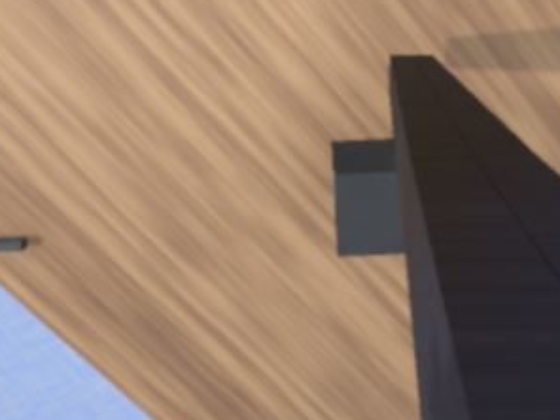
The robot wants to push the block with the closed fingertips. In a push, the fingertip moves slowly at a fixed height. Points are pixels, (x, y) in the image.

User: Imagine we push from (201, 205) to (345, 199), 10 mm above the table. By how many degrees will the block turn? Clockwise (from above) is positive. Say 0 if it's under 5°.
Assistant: 0
